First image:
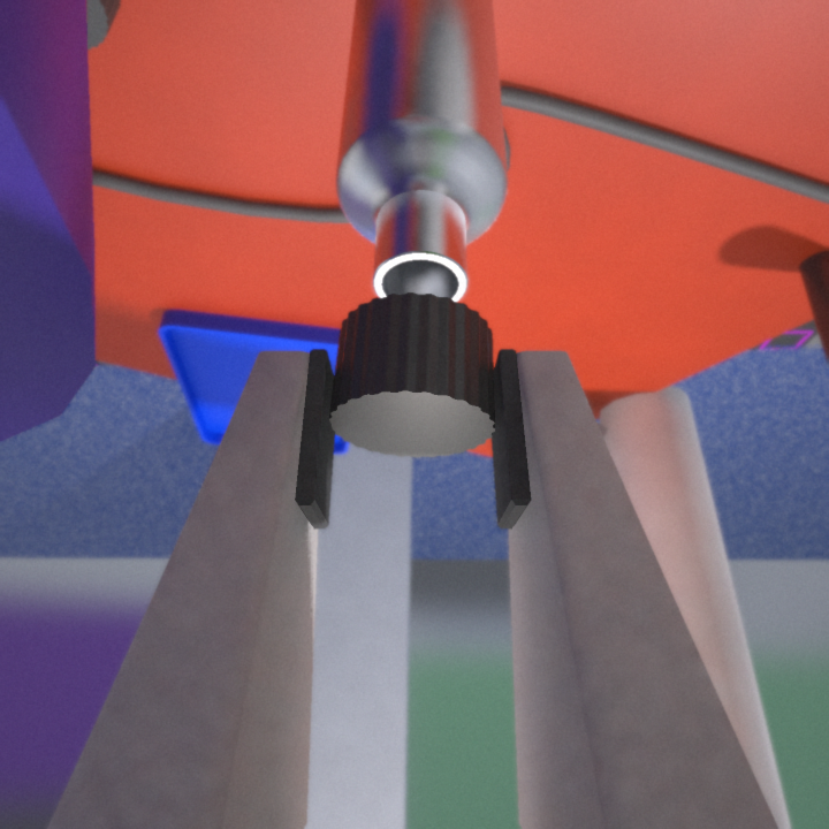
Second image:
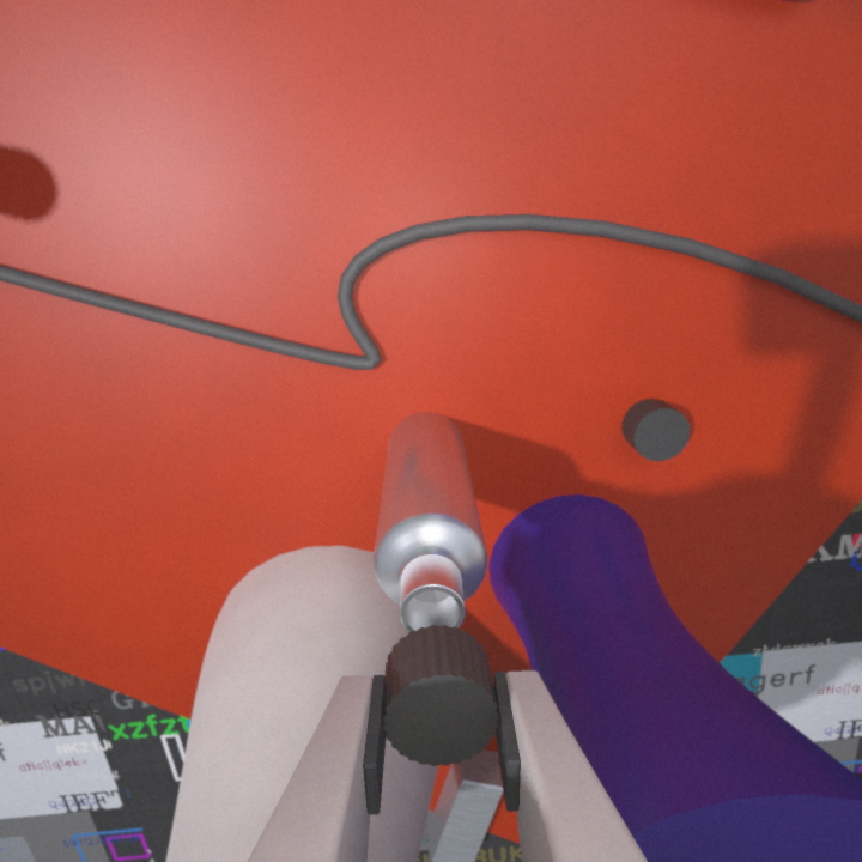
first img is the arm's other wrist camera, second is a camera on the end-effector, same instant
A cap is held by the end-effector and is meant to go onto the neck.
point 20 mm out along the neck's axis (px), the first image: (418, 397)
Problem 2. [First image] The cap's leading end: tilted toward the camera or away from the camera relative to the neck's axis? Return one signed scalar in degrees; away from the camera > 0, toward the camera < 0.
-1
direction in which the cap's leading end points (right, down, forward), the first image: [0.04, -0.90, 0.43]
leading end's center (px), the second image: (437, 668)
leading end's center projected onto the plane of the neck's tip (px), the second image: (435, 627)
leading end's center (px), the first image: (416, 339)
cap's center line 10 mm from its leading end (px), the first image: (413, 403)
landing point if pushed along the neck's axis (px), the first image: (417, 269)
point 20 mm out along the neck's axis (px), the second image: (435, 679)
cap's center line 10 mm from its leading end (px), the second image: (440, 706)
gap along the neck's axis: 13 mm
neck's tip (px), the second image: (432, 613)
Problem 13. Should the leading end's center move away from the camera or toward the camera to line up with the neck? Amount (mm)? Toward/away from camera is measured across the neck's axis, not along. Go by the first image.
4 mm away
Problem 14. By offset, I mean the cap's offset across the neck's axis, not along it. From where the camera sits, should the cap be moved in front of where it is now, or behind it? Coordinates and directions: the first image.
behind
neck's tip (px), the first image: (420, 285)
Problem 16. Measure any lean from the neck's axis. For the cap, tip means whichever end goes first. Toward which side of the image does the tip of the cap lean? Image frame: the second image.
Left
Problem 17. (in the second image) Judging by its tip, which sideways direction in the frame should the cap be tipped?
Right
